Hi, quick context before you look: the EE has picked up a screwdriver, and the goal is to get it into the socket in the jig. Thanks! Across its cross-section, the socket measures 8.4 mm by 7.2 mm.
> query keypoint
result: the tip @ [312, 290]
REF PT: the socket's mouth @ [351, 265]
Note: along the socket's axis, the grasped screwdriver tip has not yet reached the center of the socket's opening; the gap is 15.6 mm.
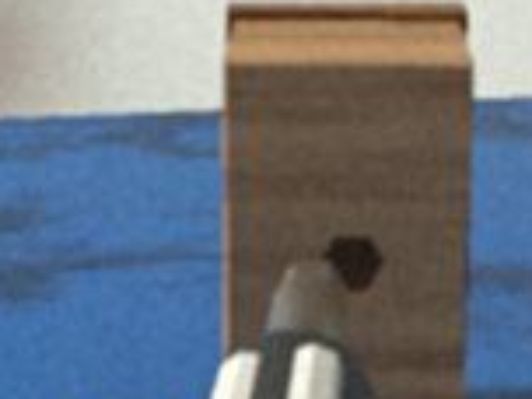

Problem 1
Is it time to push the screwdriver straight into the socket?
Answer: No. Shift the screwdriver 0.0045 m right and 0.0010 m down in the image. Then slide it straight in.
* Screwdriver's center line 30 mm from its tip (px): [299, 367]
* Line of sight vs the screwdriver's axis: 15 degrees
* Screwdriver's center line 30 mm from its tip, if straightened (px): [310, 368]
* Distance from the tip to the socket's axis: 0.0046 m
